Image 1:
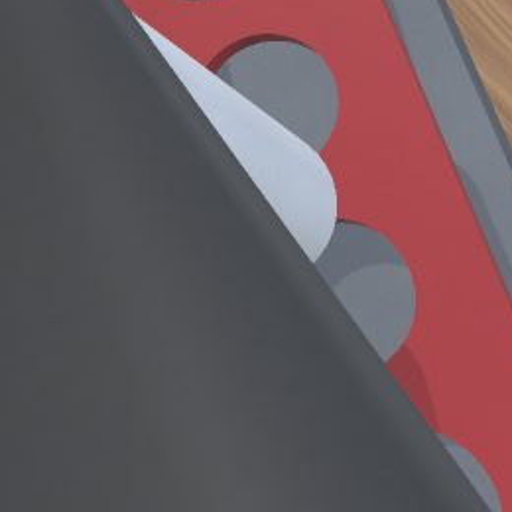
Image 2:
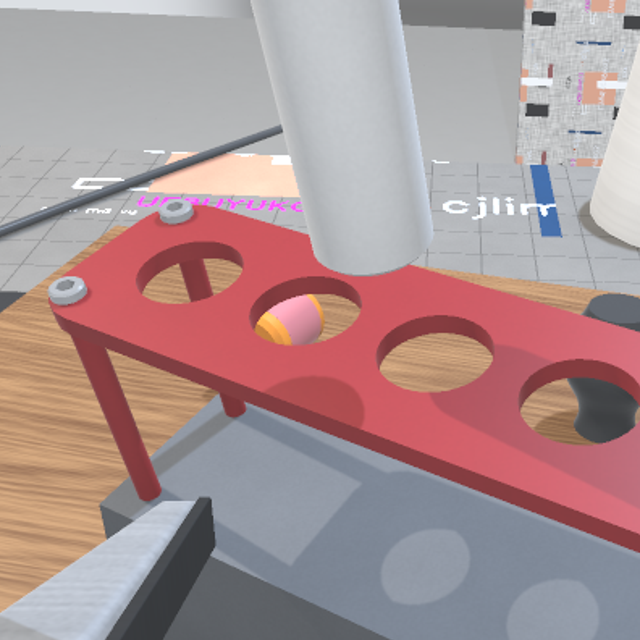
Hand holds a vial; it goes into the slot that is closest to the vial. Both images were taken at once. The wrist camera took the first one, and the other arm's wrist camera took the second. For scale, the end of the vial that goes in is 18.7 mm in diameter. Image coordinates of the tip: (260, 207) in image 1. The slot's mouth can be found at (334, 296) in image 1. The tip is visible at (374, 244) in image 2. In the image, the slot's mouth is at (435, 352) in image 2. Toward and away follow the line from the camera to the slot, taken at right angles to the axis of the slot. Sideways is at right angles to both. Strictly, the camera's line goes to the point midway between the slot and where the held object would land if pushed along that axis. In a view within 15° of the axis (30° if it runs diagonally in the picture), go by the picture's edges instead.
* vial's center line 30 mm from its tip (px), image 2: (336, 58)
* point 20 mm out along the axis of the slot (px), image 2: (423, 251)
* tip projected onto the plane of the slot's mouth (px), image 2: (388, 340)
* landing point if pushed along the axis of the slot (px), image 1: (305, 232)

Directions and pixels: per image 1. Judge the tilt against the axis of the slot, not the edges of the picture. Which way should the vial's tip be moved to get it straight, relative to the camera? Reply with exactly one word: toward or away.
away

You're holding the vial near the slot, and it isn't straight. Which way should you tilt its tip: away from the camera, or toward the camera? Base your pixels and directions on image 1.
away

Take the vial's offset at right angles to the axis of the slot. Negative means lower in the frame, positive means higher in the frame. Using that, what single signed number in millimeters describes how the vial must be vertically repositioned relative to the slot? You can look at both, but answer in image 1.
-6 mm

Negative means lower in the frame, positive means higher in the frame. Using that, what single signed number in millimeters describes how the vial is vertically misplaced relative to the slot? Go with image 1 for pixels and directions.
+6 mm

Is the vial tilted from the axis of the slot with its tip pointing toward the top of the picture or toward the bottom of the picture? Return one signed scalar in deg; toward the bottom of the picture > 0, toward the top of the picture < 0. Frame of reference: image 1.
1

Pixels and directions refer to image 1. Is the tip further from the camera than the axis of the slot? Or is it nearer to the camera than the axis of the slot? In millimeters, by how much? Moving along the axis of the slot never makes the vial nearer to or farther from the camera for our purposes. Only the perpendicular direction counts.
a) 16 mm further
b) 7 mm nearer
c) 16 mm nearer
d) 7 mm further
d

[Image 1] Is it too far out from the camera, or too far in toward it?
Too far out from the camera, 7 mm.
